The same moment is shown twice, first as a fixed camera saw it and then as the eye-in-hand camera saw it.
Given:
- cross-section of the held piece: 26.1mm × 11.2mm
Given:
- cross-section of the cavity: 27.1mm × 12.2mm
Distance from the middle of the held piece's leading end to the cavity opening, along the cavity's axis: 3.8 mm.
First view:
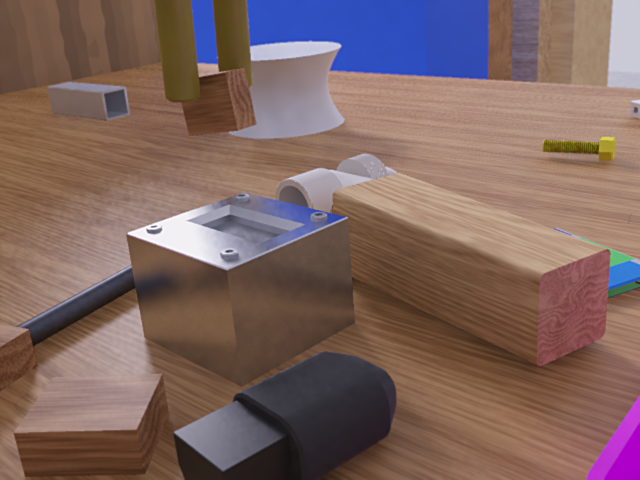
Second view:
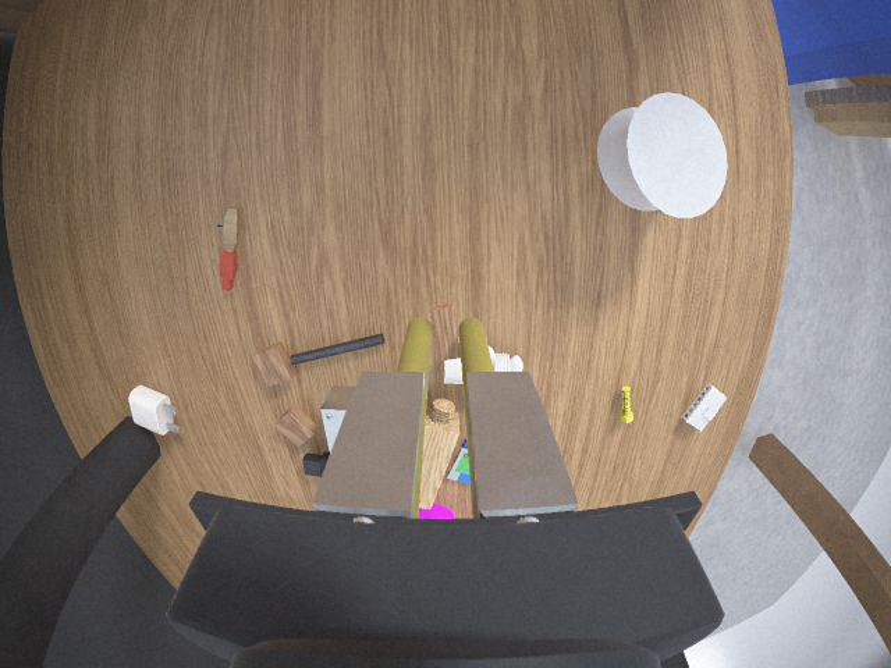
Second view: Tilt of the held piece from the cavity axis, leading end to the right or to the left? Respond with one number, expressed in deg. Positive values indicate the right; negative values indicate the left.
3

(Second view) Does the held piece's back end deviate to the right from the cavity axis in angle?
no

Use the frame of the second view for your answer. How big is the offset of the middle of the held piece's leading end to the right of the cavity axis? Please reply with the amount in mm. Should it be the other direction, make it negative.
36.5

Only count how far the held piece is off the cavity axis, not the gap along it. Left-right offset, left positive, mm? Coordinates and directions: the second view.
-36.5 mm

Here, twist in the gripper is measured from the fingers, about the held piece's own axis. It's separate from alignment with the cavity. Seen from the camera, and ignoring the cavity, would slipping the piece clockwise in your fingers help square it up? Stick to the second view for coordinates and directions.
Yes

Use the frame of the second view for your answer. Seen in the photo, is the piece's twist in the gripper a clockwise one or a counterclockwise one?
It's a counterclockwise twist.

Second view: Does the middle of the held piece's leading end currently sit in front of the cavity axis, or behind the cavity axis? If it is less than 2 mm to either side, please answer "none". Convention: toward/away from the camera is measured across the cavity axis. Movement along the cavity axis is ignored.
in front

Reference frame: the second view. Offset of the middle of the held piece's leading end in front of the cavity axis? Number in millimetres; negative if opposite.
94.0

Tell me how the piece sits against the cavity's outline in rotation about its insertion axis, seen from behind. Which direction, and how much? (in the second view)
Counterclockwise, 9 degrees

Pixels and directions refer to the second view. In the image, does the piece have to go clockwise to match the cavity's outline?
Yes.

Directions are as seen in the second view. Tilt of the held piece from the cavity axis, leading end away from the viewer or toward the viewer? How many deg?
8° away

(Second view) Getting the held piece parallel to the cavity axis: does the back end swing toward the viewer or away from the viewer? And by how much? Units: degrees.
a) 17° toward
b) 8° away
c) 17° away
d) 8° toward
b

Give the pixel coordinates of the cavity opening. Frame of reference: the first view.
[243, 222]

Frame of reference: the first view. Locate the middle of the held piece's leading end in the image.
[222, 130]

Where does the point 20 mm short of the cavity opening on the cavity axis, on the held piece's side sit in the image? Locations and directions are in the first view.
[235, 150]

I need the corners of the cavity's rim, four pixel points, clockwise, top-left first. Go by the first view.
[194, 219], [228, 207], [294, 225], [260, 239]

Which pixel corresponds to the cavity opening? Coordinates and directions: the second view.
[358, 436]

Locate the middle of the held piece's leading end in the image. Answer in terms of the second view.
[446, 326]

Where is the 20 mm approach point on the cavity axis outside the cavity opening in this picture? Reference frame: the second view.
[351, 455]

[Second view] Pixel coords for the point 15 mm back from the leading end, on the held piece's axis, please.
[445, 332]

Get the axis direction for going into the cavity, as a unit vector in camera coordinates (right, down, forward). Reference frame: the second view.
[0.00, -0.37, 0.93]

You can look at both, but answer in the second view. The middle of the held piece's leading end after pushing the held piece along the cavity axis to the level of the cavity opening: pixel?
[446, 323]

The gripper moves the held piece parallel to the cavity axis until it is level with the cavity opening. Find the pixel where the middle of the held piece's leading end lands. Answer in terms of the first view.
[223, 139]

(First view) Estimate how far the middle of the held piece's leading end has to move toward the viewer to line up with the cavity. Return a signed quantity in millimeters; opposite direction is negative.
100.7
